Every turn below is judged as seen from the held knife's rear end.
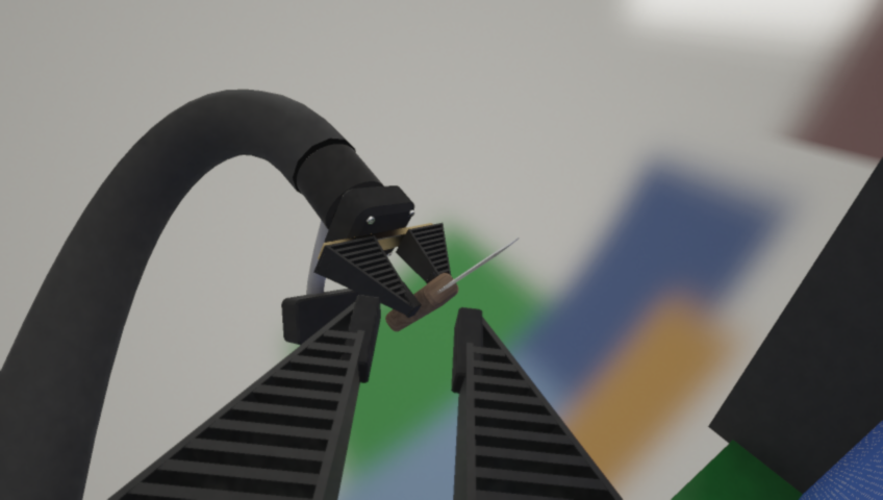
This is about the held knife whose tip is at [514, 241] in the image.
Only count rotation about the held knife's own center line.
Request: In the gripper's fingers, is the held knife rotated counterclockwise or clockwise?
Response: clockwise
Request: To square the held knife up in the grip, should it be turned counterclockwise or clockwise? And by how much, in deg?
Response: counterclockwise, 12.2°
